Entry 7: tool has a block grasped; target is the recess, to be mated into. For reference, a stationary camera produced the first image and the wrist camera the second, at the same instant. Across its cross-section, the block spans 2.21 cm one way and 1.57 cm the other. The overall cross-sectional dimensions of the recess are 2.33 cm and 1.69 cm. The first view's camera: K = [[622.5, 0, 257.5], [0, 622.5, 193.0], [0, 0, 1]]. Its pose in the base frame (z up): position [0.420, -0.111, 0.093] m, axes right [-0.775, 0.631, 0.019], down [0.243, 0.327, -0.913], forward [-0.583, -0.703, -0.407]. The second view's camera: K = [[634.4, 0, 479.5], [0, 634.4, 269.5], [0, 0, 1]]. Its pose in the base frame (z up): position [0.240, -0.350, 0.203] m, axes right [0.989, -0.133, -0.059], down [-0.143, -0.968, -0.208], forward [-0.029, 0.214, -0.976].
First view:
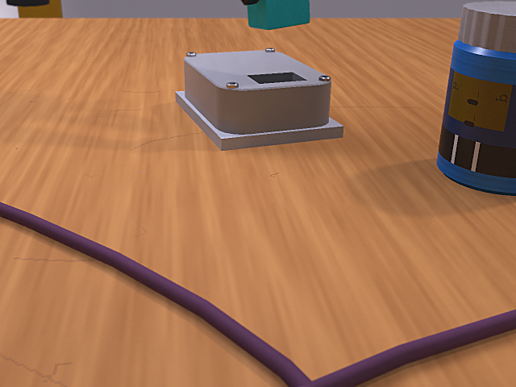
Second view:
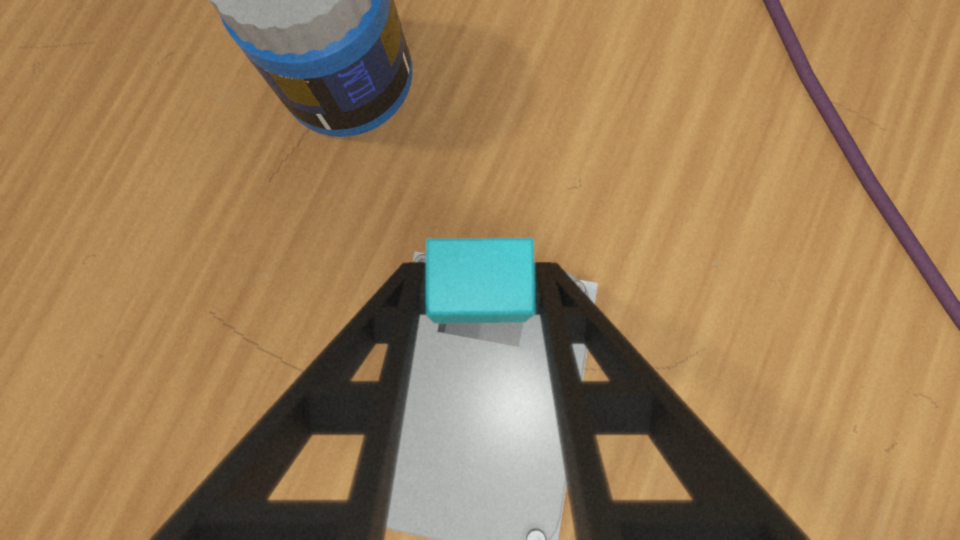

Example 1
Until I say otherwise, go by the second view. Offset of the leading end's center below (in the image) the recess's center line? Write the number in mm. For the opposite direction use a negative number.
-1

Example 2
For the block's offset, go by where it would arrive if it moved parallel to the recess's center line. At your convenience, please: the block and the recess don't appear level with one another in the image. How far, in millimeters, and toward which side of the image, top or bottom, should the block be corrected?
Toward the bottom, 1 mm

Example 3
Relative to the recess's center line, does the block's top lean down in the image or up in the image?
Down

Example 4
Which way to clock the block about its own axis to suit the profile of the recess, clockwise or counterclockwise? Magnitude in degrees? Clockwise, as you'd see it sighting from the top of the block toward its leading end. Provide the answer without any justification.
Clockwise, 11°

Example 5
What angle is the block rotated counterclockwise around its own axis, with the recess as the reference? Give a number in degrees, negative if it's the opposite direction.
11

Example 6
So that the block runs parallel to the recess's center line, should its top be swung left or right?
Left

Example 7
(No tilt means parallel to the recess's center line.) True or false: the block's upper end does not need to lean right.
true

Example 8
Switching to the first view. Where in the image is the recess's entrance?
(276, 77)

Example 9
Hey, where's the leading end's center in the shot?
(279, 25)

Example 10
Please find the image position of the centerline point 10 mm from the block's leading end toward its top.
(278, 1)

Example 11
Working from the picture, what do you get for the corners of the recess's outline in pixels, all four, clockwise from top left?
(246, 75), (292, 72), (307, 80), (259, 83)

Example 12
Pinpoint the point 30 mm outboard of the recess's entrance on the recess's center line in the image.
(278, 10)

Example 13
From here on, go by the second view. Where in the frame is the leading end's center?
(479, 291)

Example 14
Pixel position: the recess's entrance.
(483, 310)

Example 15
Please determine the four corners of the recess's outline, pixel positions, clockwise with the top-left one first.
(448, 274), (529, 288), (518, 347), (437, 331)

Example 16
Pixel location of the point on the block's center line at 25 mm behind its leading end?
(480, 277)

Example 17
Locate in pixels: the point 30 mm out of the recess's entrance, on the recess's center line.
(476, 291)

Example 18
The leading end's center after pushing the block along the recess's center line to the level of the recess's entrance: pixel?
(484, 305)

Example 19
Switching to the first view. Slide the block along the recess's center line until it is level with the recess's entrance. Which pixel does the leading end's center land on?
(277, 78)

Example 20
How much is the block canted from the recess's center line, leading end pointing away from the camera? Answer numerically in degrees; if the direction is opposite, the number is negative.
-1
